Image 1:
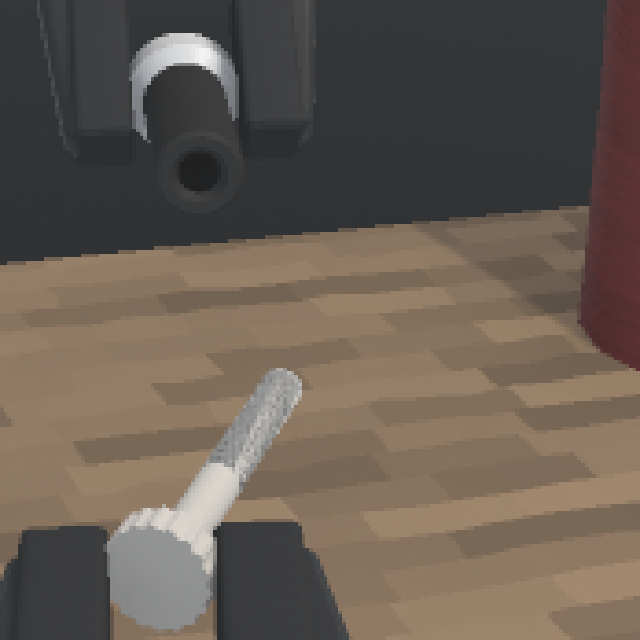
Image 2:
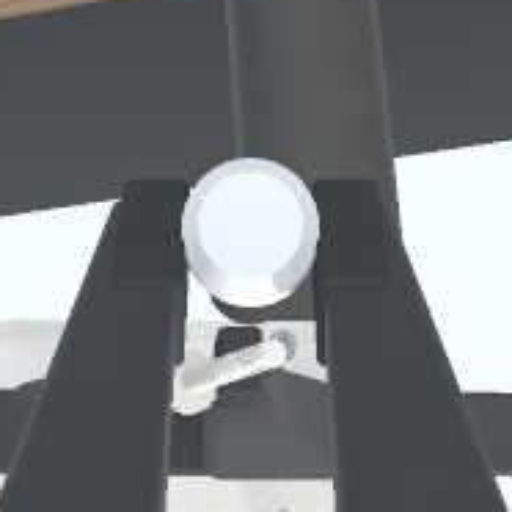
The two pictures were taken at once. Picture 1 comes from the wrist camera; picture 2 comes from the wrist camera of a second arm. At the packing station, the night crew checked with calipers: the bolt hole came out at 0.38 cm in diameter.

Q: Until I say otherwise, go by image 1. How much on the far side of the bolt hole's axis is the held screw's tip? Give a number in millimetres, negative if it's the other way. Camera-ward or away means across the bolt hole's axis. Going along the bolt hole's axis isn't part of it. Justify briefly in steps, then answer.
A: Tip at (282, 386), bolt hole at (199, 175)
Gap along the axis ≈ 41.6 mm
Pushed straight in, it lands at (229, 167)
Its miss has a component of 1.3 px towards the camera
Scale that way ≈ 10.64 px/mm
Offset = 1.3 / 10.64 = 0.1 mm
=> -0.1

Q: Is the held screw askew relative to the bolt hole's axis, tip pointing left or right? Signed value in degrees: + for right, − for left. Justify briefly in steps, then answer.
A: Tip at (282, 386)
20 mm back along its center line: (190, 525)
If it were straight, that would be at (318, 533)
The difference has a component of 122.7 px left
At about 15.75 px/mm, that's 122.7 / 15.75 = 7.8 mm
Its rear end leans asin(7.8 / 20) = 23° that way, so its tip points right
=> +23
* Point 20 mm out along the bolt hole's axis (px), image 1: (219, 270)
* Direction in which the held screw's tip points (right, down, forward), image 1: [0.34, -0.23, 0.91]
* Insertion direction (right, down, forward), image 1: [-0.06, -0.24, 0.97]
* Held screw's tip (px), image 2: (274, 353)
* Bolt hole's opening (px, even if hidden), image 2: (250, 279)
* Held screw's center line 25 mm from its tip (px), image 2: (190, 381)
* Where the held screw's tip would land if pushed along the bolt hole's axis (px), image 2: (279, 286)

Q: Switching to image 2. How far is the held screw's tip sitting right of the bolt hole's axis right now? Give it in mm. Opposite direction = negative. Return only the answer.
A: +2.7

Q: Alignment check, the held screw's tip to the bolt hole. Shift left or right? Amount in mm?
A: Left, 2.7 mm
